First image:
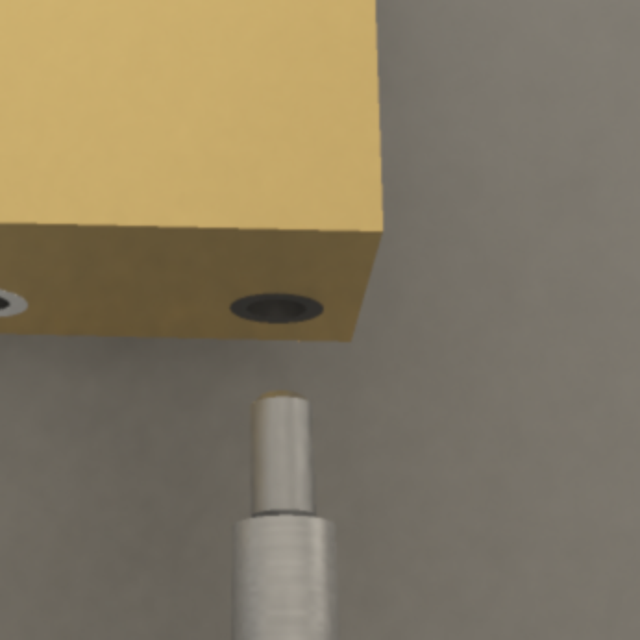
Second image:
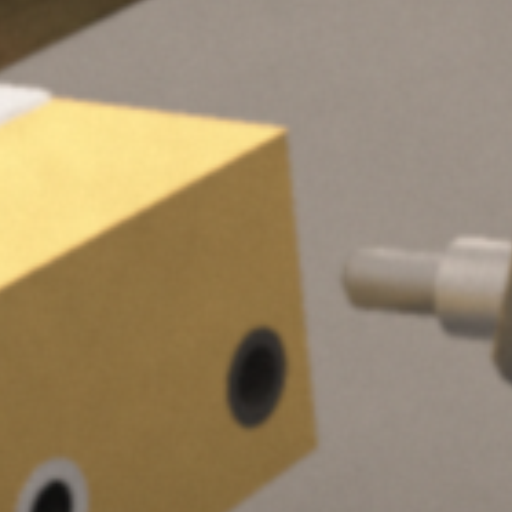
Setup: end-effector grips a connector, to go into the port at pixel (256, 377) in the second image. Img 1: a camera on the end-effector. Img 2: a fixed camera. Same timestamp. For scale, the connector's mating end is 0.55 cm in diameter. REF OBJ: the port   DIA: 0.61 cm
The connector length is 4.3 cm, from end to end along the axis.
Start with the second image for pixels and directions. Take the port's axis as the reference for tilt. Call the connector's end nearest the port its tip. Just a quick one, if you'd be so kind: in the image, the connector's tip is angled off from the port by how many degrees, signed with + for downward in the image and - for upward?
+3°

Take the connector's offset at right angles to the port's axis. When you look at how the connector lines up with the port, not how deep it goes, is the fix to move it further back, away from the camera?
Yes

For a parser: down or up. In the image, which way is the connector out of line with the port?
up

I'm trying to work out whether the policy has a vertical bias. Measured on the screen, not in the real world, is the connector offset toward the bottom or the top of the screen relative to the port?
Top

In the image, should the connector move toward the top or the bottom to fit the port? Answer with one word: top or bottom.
bottom
